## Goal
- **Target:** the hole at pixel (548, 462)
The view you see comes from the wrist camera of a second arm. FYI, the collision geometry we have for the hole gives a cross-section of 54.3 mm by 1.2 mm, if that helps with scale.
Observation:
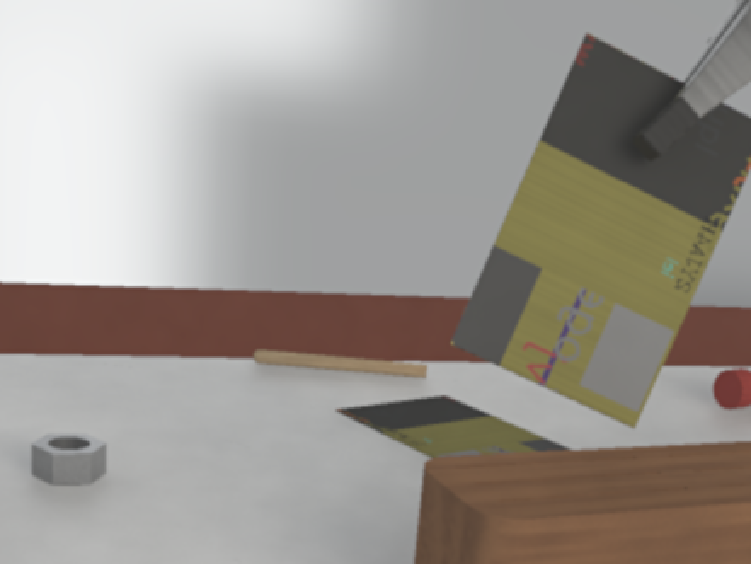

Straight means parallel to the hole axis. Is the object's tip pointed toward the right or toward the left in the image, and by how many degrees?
Toward the left, 16°
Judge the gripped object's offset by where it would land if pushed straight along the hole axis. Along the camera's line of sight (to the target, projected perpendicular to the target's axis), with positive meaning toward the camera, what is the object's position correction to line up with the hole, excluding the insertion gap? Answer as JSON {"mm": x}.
{"mm": 6}
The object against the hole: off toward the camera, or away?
away
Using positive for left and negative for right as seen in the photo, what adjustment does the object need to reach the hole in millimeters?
-4 mm
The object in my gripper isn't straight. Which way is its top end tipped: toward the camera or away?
Away from the camera.
